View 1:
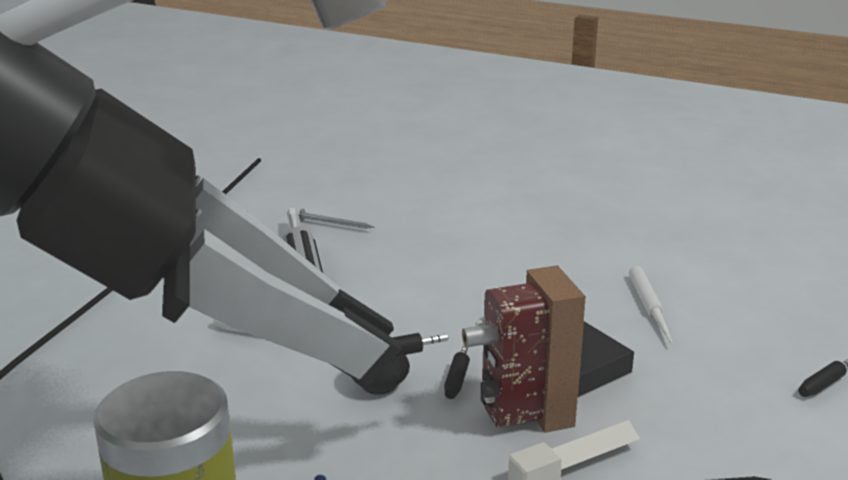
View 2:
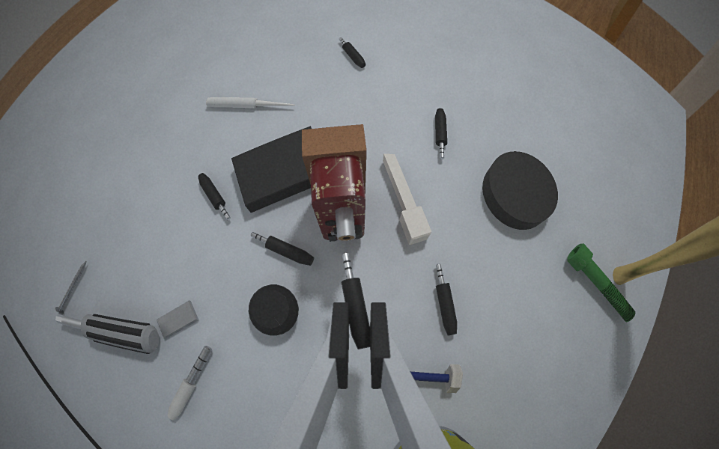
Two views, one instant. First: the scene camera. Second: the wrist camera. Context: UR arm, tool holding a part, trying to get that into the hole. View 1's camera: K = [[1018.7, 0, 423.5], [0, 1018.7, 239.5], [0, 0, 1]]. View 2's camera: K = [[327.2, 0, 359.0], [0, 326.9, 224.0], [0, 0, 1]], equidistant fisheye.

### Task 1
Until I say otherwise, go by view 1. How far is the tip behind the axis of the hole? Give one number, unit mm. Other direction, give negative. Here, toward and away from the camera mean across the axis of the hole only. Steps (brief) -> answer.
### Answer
View 1: tip at (447, 337), hole at (464, 337)
View 2: tip at (345, 253), hole at (346, 238)
Let g be the gap along the axis, d the offset away from view 1's camera, and s the offset downward in view 1
s ≈ -1.6 mm
In view 1 it looks 7.9 mm out along the axis: 0.96 g + 0.28 d = 7.9
In view 2 it looks -1.2 mm across the axis (right is positive): -0.83 d + 0.56 s = -1.2
Solving: g = 8.1 mm, d = 0.4 mm
Answer: 0.4
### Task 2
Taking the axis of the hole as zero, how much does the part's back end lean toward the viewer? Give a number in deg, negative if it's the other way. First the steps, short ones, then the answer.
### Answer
If it were straight, the part would be seen about 74° from end-on
It's seen about 68° from end-on
Its back end leans 74 - 68 = 6° toward the viewer, so its tip points away from the viewer
Answer: 6
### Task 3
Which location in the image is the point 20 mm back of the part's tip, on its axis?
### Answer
(407, 344)
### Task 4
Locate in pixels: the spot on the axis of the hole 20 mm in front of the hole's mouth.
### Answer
(423, 344)
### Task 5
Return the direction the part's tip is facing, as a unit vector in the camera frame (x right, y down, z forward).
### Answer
[0.92, -0.13, 0.36]
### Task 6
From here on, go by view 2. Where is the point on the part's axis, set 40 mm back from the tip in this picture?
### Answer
(361, 333)
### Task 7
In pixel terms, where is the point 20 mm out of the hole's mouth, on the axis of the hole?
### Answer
(349, 276)
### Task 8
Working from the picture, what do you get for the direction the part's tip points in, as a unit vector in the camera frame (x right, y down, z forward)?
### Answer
[-0.19, -0.91, 0.37]
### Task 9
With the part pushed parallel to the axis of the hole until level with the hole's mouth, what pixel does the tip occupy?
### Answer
(343, 237)
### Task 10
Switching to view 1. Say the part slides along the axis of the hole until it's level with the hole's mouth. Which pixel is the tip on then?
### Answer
(463, 334)
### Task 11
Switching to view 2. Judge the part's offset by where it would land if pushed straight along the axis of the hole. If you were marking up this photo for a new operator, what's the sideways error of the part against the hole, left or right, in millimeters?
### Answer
Left, 1.3 mm
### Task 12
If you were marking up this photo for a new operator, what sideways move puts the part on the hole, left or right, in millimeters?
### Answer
Right, 1.3 mm
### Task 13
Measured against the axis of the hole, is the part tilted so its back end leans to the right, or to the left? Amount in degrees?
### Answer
right, 6°
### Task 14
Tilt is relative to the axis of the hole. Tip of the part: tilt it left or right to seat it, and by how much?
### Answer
Right by 6°
